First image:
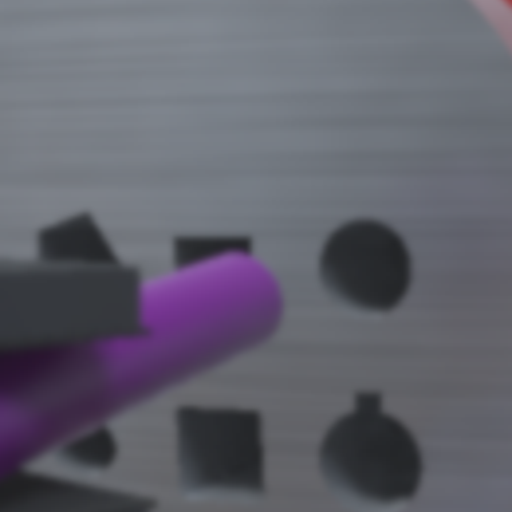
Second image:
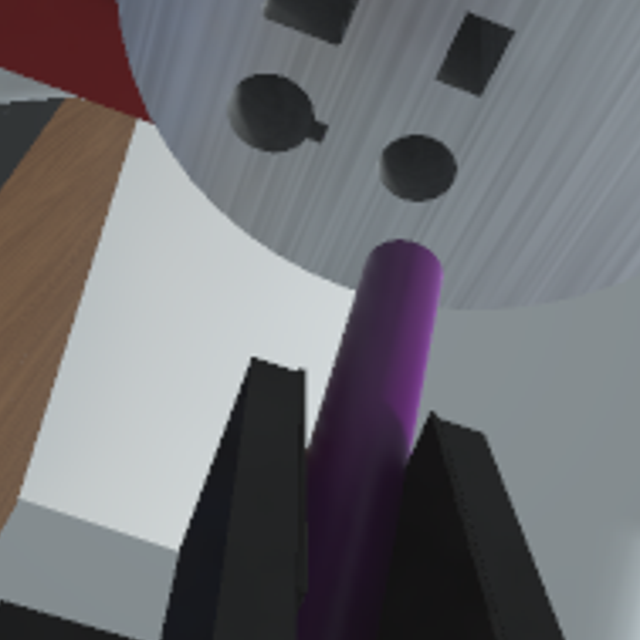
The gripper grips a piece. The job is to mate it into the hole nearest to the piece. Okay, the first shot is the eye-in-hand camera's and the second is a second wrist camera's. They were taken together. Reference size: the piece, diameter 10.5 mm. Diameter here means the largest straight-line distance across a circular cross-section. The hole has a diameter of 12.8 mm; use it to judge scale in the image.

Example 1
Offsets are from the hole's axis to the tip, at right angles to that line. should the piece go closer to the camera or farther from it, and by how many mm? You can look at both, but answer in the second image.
farther from the camera, 4 mm

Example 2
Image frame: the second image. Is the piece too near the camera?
Yes

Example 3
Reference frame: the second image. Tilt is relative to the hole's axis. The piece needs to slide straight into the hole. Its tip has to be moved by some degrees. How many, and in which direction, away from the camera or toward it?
3 degrees, toward the camera.
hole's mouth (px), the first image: (365, 268)
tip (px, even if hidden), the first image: (242, 301)
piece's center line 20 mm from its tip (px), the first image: (154, 338)
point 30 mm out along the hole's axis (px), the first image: (274, 288)
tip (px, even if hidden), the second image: (404, 269)
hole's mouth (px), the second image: (416, 169)
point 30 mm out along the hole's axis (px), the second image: (404, 283)
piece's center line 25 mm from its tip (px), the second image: (373, 393)
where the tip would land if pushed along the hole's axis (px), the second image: (417, 150)
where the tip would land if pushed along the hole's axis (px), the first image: (341, 278)

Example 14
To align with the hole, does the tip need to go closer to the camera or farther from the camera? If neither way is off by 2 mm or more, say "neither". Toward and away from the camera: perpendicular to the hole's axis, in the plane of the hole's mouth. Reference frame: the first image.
closer

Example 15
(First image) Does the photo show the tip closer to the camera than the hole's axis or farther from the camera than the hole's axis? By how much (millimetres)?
3 mm farther
